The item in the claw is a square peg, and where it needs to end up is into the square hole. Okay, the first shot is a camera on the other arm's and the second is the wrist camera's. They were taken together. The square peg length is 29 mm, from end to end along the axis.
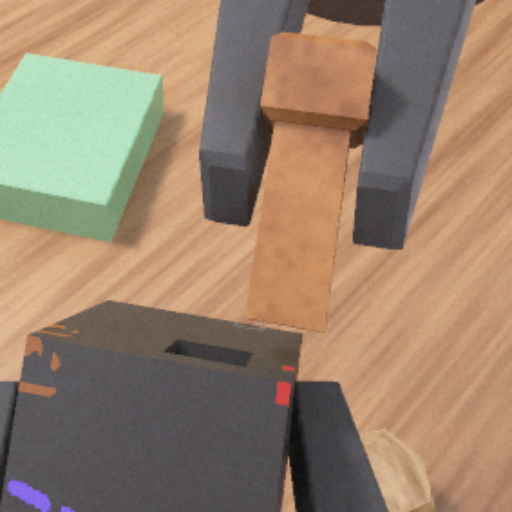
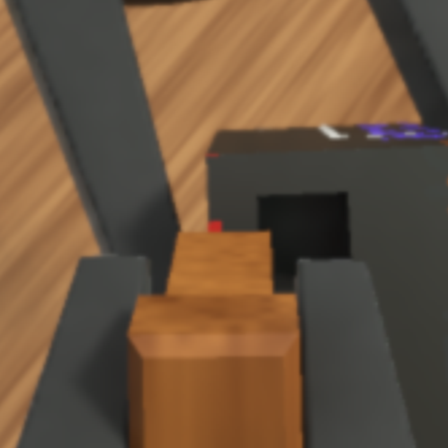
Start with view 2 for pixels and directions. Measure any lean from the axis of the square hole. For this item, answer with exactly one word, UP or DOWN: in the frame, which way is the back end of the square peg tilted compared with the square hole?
DOWN
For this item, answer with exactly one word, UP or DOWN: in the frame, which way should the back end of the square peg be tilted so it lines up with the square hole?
UP
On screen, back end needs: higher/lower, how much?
Higher, 9°
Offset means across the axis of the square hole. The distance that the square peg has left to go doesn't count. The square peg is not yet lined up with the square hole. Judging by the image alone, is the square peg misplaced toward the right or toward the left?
Toward the left
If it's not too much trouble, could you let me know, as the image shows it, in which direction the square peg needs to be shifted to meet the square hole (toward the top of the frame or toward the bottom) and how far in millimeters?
Toward the top of the frame, 3 mm
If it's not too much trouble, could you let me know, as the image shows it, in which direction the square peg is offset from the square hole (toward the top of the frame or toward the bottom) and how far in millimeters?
Toward the bottom of the frame, 3 mm
